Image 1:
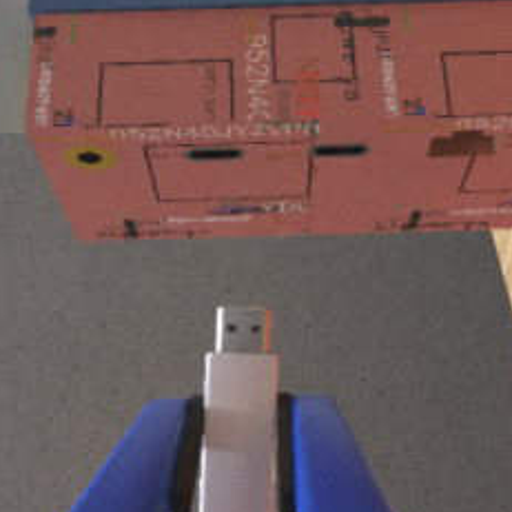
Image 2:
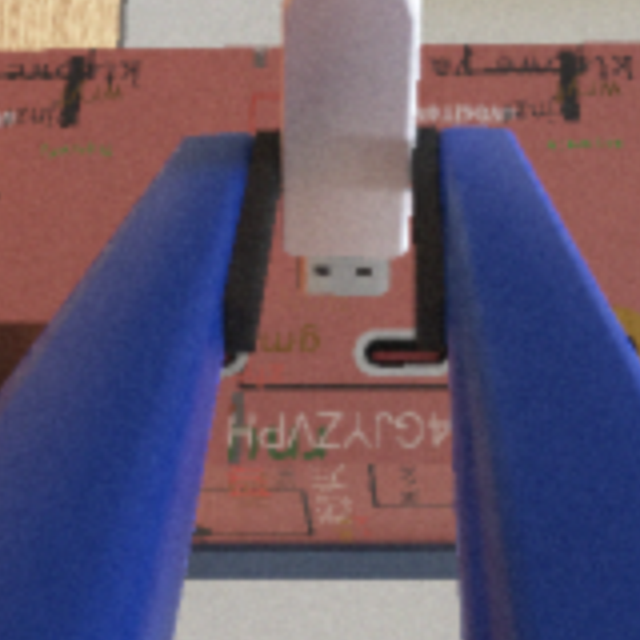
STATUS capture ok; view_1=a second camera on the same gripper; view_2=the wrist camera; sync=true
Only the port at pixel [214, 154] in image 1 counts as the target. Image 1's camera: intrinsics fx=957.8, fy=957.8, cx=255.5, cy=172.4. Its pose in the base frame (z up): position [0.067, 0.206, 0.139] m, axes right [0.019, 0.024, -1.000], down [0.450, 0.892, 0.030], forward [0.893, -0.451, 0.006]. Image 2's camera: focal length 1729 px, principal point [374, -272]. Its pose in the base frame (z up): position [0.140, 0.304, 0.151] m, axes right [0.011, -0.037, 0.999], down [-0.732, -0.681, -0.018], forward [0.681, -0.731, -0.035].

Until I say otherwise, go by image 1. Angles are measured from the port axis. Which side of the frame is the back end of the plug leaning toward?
Left

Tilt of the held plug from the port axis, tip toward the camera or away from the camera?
Toward

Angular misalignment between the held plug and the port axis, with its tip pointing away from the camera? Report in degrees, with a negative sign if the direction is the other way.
-16

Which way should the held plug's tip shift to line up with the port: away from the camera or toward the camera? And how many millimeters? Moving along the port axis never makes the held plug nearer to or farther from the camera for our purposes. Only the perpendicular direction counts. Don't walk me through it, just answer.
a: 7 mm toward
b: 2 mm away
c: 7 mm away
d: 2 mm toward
c
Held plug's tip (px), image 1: [244, 307]
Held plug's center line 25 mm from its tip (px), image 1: [238, 475]
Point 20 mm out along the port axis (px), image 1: [215, 260]
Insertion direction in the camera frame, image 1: [-0.02, -0.89, 0.45]
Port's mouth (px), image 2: [406, 352]
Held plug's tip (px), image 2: [342, 285]
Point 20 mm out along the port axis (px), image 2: [401, 265]
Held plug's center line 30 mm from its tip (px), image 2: [350, 28]
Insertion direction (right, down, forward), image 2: [0.04, 0.68, 0.73]
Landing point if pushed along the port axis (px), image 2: [357, 420]
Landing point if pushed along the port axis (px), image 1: [241, 133]

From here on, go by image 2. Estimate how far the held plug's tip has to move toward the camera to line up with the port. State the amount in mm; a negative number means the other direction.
-7

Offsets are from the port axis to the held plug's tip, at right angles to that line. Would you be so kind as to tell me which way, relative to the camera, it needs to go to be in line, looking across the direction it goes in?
Away from the camera

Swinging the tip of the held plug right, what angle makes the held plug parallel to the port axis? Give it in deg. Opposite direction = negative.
5
